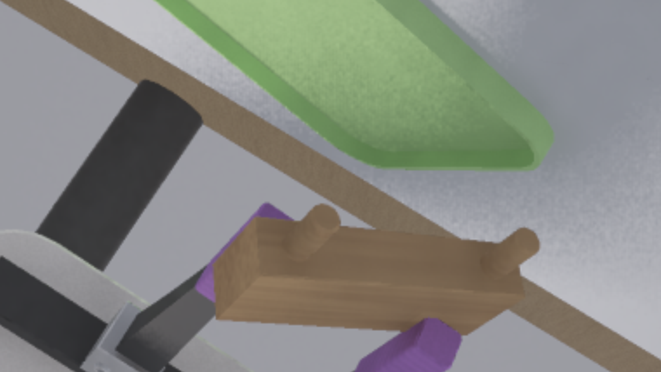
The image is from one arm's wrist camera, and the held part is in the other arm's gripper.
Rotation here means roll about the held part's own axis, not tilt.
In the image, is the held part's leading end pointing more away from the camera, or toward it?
toward
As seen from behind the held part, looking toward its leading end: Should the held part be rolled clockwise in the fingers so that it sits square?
no
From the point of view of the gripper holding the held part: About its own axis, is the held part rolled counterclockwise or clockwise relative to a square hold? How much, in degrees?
clockwise, 32°
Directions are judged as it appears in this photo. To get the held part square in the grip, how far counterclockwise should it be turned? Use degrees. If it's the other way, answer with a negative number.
-32
